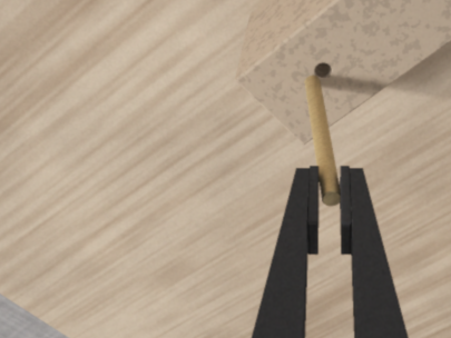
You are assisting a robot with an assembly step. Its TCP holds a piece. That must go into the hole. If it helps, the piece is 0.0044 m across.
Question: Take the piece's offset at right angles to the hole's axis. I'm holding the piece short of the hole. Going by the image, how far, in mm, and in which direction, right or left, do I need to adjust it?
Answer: 3.0 mm, right
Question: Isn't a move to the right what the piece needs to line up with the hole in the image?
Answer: Yes
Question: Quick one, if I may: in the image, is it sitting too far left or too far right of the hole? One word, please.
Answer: left
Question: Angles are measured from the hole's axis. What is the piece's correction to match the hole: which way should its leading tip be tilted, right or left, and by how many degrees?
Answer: Right, 5.7 degrees
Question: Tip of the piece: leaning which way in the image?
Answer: Left
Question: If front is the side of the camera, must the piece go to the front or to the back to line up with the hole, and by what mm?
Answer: To the front, 2.7 mm.
